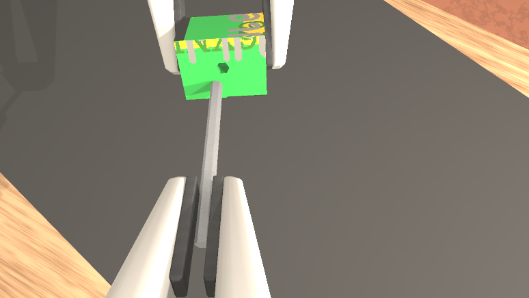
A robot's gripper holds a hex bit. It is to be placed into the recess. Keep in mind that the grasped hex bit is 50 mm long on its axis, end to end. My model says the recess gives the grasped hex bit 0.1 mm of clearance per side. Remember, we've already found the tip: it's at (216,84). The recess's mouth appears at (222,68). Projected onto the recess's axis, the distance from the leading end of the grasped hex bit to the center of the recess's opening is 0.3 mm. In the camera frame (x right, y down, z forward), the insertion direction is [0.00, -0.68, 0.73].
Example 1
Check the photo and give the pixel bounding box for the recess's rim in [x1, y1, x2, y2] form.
[216, 62, 229, 73]

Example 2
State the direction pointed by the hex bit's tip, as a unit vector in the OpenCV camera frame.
[0.00, -0.76, 0.65]

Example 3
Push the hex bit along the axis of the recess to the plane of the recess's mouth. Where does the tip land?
(216,84)

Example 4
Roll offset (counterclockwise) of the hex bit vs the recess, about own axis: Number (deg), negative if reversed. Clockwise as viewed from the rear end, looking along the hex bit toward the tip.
-1

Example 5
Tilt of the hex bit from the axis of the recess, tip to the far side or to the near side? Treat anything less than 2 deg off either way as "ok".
near side

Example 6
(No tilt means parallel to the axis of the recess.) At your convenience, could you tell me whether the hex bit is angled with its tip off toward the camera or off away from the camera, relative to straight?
Toward

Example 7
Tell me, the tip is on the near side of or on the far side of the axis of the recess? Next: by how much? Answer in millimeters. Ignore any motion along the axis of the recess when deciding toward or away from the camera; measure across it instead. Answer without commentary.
5 mm to the far side

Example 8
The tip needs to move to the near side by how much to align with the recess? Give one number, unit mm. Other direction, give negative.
5

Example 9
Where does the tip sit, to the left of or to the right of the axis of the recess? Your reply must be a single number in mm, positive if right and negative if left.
-1
